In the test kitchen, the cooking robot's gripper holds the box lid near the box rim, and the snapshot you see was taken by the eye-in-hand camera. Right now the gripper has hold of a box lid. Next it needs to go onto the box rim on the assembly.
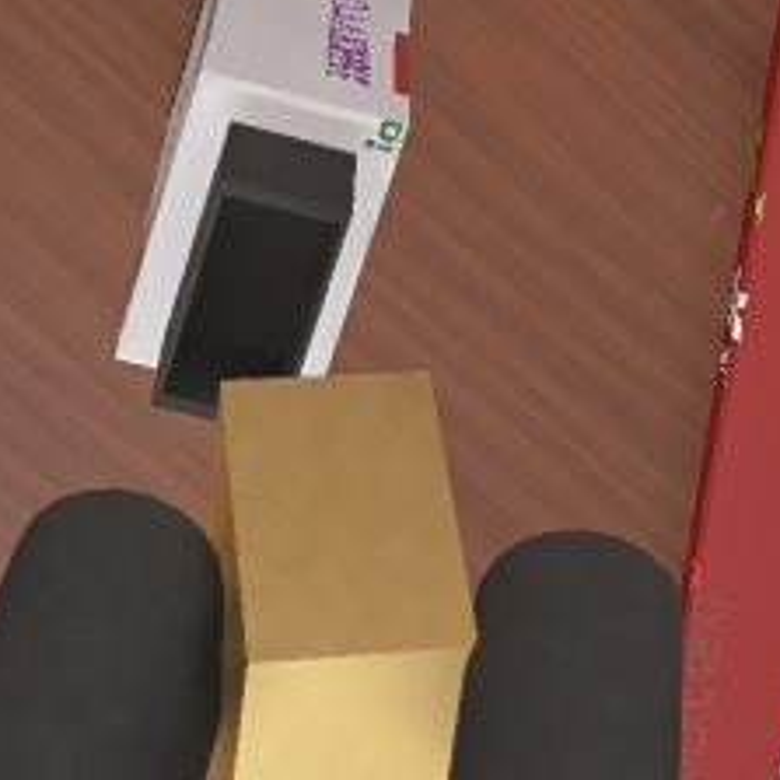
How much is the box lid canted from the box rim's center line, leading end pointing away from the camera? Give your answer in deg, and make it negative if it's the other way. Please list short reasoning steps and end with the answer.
If it were straight, the box lid would be seen about 34° from end-on
It's seen about 52° from end-on
Its rear end leans 52 - 34 = 18° farther from the camera, so its leading end points closer to the camera
Answer: -18
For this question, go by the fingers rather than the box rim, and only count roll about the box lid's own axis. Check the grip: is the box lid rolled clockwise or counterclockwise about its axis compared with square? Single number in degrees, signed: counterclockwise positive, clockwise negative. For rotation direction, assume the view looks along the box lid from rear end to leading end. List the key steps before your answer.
Across its leading end, its midline runs from [209, 491] to [409, 479]
Square in the fingers, that would run from [209, 497] to [409, 472]
So it's rolled about 6° clockwise
Answer: -6
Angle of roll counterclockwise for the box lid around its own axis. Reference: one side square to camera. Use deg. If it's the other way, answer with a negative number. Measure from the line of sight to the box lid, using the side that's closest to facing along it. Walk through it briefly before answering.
Across its leading end, its midline runs from [209, 491] to [409, 479]
Square to the camera, that would run from [209, 501] to [409, 469]
So it's rolled about 9° clockwise
Answer: -9
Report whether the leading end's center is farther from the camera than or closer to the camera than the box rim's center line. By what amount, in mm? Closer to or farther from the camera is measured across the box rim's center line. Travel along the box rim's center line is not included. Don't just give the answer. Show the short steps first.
Leading end at [310, 485], box rim at [250, 310]
Gap along the axis ≈ 13.2 mm
Pushed straight on, it lands at [318, 384]
Its miss has a component of 68.3 px farther from the camera
Scale that way ≈ 11.82 px/mm
Offset = 68.3 / 11.82 = 5.8 mm
Answer: farther, 5.8 mm
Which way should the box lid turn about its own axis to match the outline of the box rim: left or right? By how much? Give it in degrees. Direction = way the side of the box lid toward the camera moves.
right, 12 degrees
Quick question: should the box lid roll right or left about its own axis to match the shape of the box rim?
right
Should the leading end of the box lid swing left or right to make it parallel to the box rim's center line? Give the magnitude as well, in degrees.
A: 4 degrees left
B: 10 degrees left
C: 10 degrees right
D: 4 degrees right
C
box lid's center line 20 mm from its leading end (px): [342, 739]
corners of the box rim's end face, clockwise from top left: [219, 178], [353, 213], [279, 437], [149, 405]
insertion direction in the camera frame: [-0.07, -0.34, 0.94]
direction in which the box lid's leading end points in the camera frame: [-0.19, -0.62, 0.76]
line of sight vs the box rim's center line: 30 degrees
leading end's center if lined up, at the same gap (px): [237, 407]
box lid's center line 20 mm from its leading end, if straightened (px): [296, 669]
